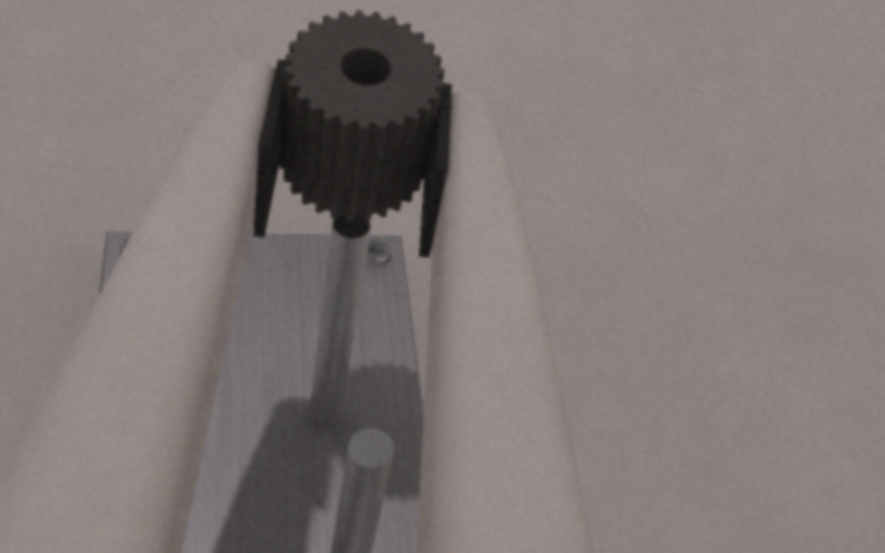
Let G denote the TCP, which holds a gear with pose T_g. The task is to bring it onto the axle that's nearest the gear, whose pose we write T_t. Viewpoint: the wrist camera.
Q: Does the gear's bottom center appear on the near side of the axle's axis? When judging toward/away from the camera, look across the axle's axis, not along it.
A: no

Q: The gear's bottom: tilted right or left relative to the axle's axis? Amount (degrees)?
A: 0 degrees

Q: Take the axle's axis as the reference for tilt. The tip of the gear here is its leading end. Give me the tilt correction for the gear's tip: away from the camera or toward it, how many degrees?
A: Toward the camera, 9°

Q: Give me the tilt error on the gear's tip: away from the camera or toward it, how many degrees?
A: Away from the camera, 9°

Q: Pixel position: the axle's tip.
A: [351, 224]

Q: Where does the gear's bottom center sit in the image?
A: [353, 162]

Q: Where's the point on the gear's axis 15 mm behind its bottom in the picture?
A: [362, 89]

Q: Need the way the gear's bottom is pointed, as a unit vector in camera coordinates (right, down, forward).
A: [-0.19, 0.61, 0.77]

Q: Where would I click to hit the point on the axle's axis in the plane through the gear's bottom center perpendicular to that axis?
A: [354, 200]

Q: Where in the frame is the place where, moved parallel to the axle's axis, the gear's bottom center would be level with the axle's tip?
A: [349, 186]

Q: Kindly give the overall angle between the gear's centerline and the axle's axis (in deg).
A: 9 degrees
